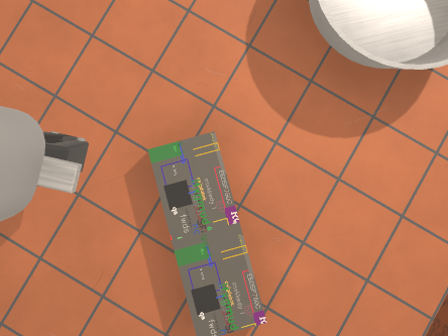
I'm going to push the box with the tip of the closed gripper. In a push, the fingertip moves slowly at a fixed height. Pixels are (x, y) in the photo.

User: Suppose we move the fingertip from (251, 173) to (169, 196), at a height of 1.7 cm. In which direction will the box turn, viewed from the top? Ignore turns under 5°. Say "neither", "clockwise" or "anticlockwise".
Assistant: anticlockwise
